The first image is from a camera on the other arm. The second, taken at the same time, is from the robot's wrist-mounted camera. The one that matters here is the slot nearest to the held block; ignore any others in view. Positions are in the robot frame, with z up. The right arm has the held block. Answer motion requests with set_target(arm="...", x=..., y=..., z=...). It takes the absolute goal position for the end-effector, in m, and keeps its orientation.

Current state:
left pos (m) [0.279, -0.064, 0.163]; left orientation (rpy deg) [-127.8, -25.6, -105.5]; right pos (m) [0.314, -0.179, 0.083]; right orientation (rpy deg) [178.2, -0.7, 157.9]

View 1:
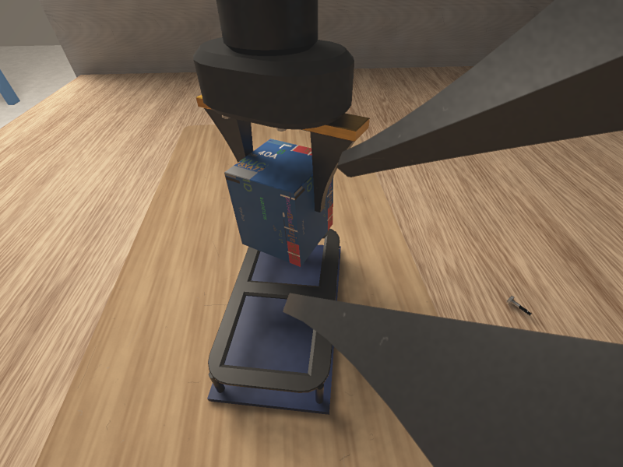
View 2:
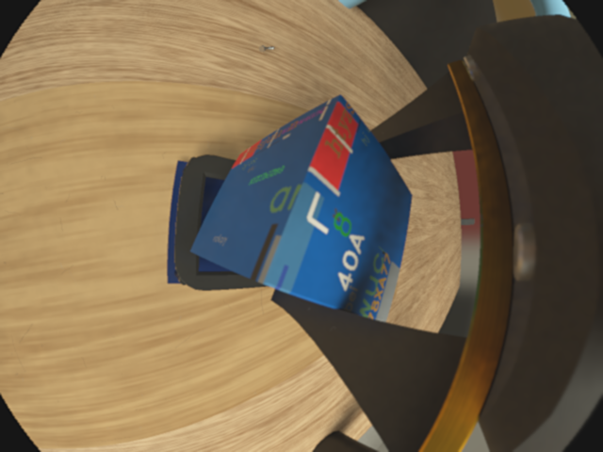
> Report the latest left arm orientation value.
[-127.8, -25.6, -105.5]
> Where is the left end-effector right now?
[0.279, -0.064, 0.163]
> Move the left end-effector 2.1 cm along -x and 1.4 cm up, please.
set_target(arm="left", x=0.258, y=-0.064, z=0.177)
